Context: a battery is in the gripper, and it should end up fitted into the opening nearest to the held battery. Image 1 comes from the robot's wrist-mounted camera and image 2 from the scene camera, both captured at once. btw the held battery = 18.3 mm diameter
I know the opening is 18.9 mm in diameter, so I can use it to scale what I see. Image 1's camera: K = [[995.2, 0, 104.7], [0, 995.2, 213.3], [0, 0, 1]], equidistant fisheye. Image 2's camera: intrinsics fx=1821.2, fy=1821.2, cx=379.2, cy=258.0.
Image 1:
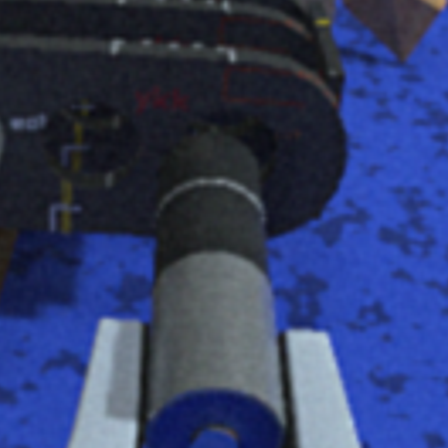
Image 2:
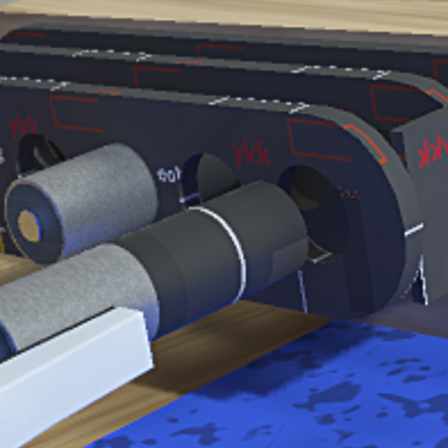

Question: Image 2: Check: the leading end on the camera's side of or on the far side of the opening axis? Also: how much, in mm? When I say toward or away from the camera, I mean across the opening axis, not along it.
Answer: far side, 3.8 mm
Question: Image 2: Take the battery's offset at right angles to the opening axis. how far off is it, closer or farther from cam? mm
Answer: farther, 3.8 mm
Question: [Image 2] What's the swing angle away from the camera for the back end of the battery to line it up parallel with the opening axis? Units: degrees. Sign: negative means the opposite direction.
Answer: 0
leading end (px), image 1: [208, 176]
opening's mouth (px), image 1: [228, 154]
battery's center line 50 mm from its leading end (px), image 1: [213, 362]
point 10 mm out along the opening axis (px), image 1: [230, 183]
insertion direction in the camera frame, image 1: [0.07, -0.56, 0.83]
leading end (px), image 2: [272, 228]
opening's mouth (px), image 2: [310, 214]
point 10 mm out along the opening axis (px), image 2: [272, 232]
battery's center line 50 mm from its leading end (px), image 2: [58, 323]
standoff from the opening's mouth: 6.3 mm
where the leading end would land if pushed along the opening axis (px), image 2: [296, 217]
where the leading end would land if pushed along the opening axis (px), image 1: [207, 158]
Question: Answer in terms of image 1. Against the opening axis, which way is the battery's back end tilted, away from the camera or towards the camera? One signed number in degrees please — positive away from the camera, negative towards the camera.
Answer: -1
